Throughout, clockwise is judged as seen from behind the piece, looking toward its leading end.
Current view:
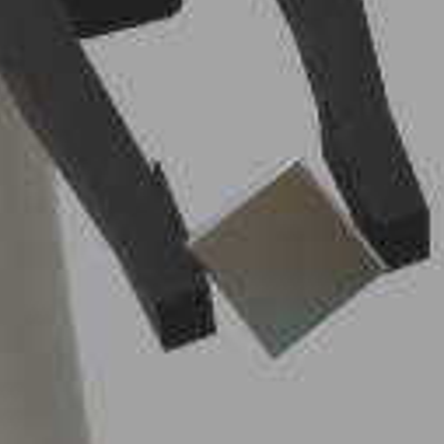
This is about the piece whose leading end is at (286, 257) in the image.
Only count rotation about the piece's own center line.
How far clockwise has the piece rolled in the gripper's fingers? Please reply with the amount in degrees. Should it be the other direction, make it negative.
20

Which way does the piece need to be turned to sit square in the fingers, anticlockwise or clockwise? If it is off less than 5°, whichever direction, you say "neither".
anticlockwise
